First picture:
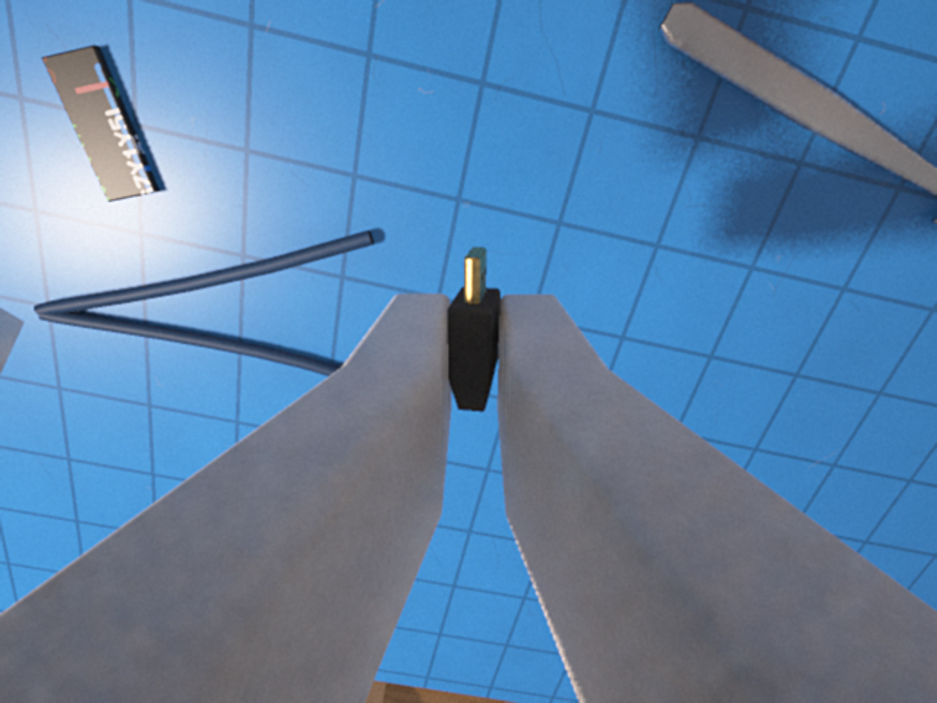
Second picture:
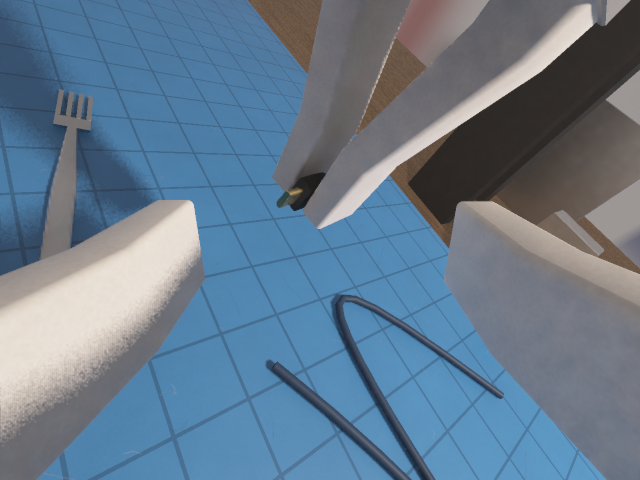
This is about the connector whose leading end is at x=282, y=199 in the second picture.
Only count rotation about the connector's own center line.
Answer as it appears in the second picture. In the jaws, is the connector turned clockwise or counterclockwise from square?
clockwise
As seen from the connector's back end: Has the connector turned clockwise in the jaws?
no
